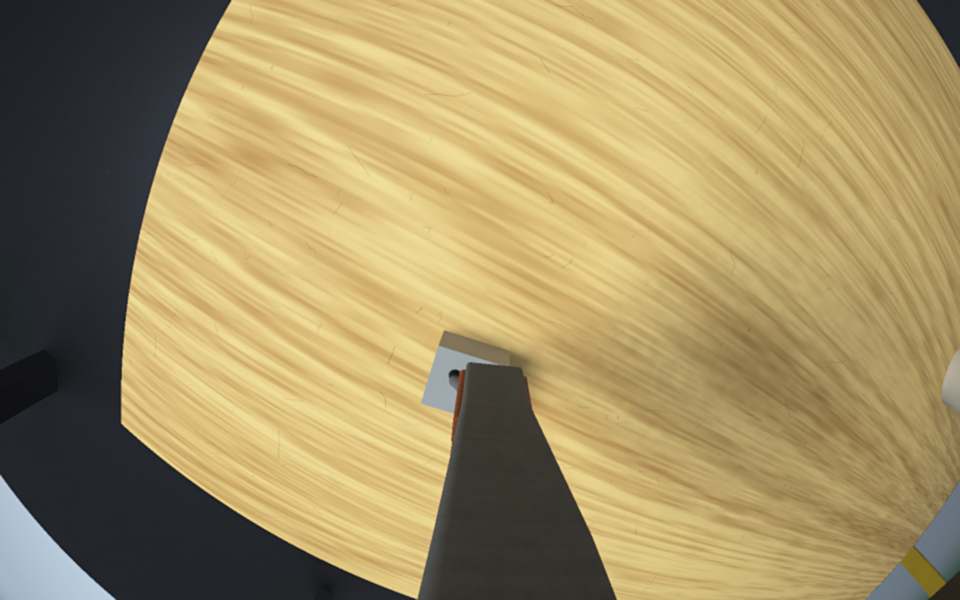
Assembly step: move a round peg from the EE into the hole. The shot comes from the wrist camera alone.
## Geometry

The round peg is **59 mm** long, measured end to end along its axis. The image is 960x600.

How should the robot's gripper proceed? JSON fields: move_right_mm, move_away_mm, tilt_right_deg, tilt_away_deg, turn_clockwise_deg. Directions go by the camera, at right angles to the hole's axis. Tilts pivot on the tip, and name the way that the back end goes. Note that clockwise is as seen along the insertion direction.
{"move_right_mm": -0.1, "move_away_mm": -1.3, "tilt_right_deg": -14, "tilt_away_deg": 18, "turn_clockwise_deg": 0}
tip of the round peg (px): (454, 380)
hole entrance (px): (455, 375)
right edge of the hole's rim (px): (461, 376)
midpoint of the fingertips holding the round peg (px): (488, 406)
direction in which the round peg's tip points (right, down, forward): [-0.28, 0.03, 0.96]
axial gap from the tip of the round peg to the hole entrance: 2.3 mm
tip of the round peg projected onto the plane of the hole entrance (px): (454, 378)
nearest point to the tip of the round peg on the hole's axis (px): (454, 377)
